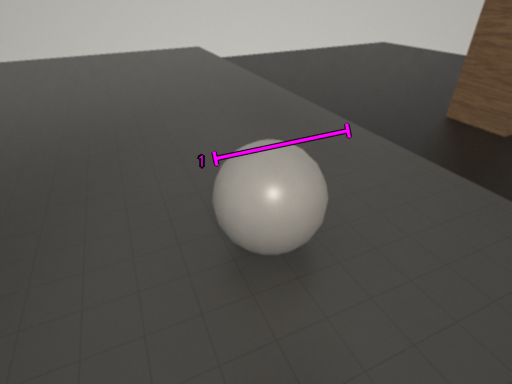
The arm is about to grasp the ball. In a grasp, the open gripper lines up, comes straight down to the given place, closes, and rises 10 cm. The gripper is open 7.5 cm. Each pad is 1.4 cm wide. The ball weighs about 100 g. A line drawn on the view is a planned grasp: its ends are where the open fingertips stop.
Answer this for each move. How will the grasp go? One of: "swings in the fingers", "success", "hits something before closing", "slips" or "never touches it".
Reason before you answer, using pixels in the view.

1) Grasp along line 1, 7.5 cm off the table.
Open fingertips: (215, 158) and (348, 130)
Way in: clear.
Between the pads: nothing. They close 0.8 cm short of it.
Answer: never touches it
